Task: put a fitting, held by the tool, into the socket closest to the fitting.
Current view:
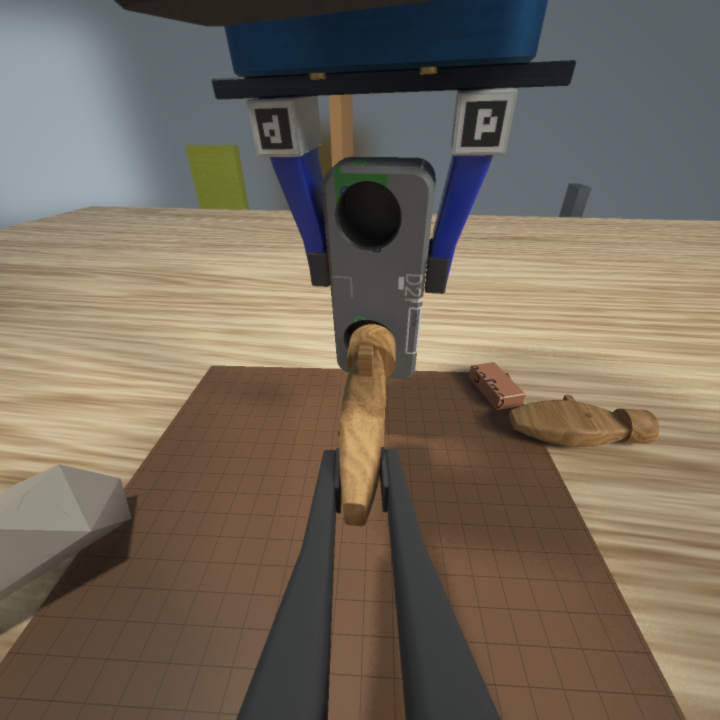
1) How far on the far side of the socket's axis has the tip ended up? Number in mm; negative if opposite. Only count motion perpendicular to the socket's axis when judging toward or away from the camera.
-7

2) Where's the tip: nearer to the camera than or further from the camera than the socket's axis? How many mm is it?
Nearer, 7 mm

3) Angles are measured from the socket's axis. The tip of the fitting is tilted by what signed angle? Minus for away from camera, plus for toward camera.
-2°

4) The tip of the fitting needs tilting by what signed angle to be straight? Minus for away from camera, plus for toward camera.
+2°

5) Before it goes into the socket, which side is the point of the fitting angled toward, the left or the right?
It's angled toward the left.

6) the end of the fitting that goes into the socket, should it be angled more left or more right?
right
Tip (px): [372, 342]
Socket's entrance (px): [368, 341]
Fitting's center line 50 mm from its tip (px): [364, 424]
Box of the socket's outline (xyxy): [345, 321, 392, 360]
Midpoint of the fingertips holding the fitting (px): [360, 460]
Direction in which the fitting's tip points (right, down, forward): [0.09, -0.64, 0.76]
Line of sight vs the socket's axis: 38 degrees
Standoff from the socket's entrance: 8 mm
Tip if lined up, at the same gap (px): [365, 352]
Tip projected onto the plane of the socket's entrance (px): [375, 332]
